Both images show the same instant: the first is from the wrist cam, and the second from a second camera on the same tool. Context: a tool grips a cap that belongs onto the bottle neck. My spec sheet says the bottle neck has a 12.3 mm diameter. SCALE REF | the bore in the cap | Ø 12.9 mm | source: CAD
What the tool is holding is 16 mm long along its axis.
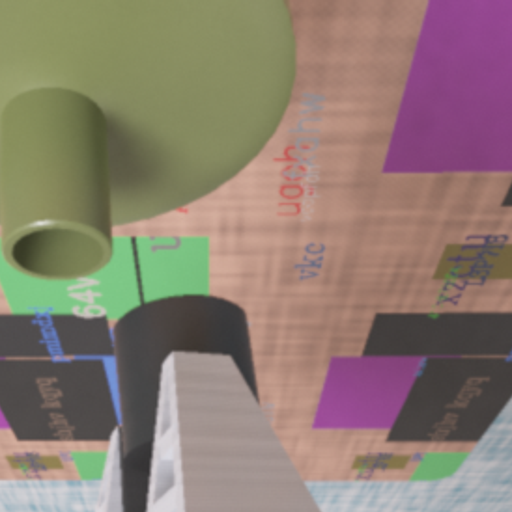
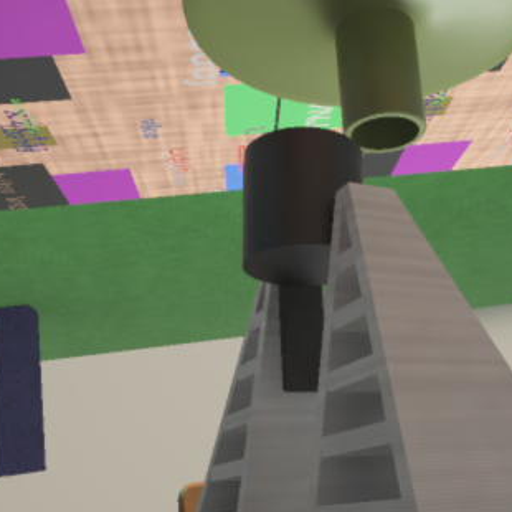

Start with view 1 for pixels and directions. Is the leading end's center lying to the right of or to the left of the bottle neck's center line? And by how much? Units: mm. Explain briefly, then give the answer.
Leading end at (179, 325), bottle neck at (57, 253)
Gap along the axis ≈ 6.7 mm
Pushed straight on, it lands at (175, 274)
Its miss has a component of 116.3 px to the right
Scale that way ≈ 8.78 px/mm
Offset = 116.3 / 8.78 = 13.2 mm
=> 13.2 mm right
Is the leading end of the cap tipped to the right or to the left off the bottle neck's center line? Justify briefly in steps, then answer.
Leading end at (179, 325)
10 mm back along its center line: (189, 406)
If it were straight, that would be at (186, 405)
The difference has a component of 3.6 px to the right
At about 8.92 px/mm, that's 3.6 / 8.92 = 0.4 mm
Its rear end leans asin(0.4 / 10) = 2° that way, so its leading end points to the left
=> Left
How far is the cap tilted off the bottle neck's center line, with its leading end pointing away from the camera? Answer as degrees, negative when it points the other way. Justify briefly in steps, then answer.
Leading end at (179, 325)
10 mm back along its center line: (189, 406)
If it were straight, that would be at (186, 405)
The difference has a component of 0.5 px further from the camera
At about 3.28 px/mm, that's 0.5 / 3.28 = 0.2 mm
Its rear end leans asin(0.2 / 10) = 1° that way, so its leading end points nearer to the camera
=> -1
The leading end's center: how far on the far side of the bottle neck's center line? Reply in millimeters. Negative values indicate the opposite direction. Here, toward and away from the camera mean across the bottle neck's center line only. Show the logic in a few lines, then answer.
View 1: leading end at (179, 325), bottle neck at (57, 253)
View 2: leading end at (303, 155), bottle neck at (385, 133)
Let g be the gap along the axis, d the offset away from view 1's camera, and s the offset to the right in view 1
s ≈ 13.3 mm
In view 1 it looks 8.0 mm out along the axis: 0.85 g + 0.52 d - 0.04 s = 8.0
In view 2 it looks 1.6 mm out along the axis: 0.88 g - 0.45 d - 0.14 s = 1.6
Solving: g = 6.7 mm, d = 5.4 mm
=> 5.4
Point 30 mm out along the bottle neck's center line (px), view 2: (405, 335)
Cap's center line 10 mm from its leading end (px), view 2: (304, 225)
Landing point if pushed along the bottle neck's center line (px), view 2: (300, 110)
